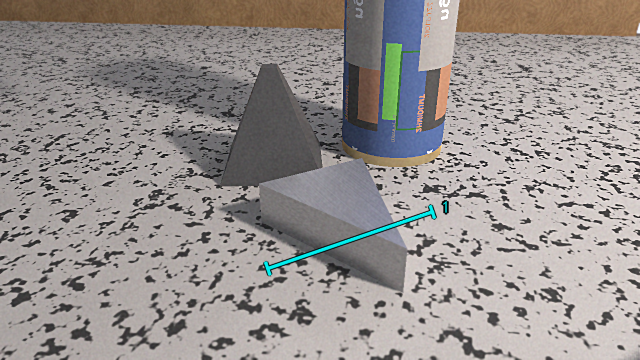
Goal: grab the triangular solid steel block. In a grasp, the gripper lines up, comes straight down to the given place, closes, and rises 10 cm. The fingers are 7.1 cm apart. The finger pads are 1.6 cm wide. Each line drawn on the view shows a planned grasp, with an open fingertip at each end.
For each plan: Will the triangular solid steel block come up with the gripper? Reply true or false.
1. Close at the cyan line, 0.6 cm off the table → true
